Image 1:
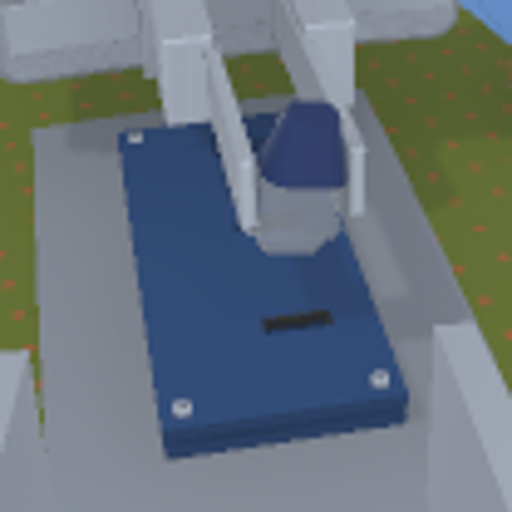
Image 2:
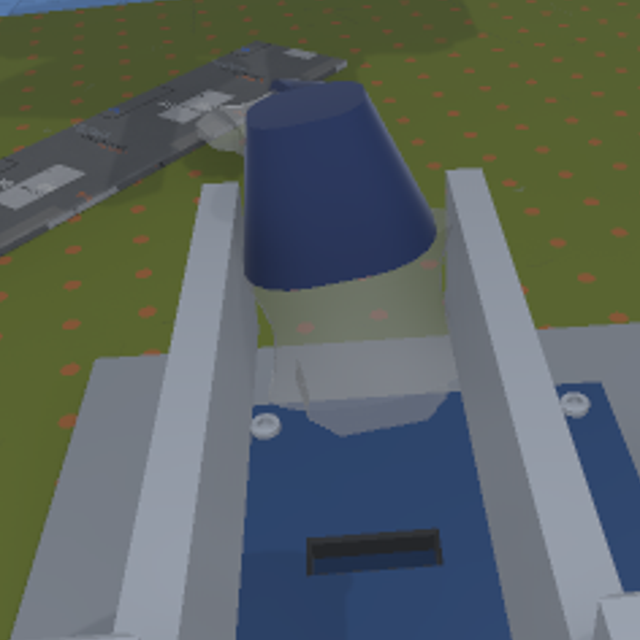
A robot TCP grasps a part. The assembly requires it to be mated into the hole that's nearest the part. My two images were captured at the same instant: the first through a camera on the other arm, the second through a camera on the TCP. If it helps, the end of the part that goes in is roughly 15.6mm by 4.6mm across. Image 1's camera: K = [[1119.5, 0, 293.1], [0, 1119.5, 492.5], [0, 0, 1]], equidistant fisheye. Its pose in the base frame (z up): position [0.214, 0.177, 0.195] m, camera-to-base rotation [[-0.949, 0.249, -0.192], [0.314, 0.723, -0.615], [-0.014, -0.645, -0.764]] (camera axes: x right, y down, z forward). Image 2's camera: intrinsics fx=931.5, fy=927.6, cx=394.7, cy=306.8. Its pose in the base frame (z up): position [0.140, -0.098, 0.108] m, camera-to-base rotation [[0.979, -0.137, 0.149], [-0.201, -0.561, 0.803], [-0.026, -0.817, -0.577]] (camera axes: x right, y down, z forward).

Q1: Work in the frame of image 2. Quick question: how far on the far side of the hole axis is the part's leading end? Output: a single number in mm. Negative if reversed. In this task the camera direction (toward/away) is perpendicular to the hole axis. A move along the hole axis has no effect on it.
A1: 0
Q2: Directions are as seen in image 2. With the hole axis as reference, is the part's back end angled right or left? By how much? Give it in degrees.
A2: Left, 9°
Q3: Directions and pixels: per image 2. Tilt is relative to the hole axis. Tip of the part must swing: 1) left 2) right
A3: 1
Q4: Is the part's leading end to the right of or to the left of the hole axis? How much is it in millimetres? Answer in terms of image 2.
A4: Right, 2 mm
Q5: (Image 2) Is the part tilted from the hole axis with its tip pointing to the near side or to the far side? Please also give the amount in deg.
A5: Near side, 3°
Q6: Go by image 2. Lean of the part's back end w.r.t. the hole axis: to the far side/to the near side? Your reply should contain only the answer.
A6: Far side
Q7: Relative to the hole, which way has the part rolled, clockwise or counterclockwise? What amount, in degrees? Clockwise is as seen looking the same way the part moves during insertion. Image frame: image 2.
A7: 0°
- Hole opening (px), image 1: (297, 321)
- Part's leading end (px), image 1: (287, 250)
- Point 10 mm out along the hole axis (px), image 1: (297, 289)
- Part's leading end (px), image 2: (384, 419)
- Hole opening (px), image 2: (373, 551)
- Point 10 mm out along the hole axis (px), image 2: (370, 496)
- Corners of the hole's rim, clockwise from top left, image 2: (310, 541), (434, 531), (438, 562), (311, 571)
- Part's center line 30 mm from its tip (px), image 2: (324, 181)
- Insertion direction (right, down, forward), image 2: [0.03, 0.82, 0.58]
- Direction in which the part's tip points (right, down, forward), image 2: [0.18, 0.83, 0.53]
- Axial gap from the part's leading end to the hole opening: 22 mm
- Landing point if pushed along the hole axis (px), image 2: (389, 550)
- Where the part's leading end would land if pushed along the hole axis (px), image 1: (289, 322)
